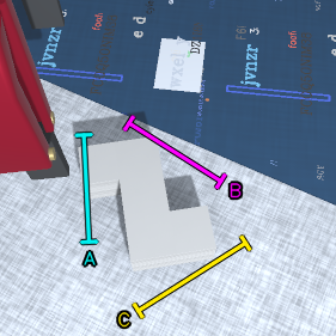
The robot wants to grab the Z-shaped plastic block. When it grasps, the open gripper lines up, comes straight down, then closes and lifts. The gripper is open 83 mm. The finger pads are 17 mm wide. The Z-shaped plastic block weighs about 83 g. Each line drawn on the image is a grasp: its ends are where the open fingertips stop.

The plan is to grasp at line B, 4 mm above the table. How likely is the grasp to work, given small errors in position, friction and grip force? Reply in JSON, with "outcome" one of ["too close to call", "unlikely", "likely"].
{"outcome": "unlikely"}
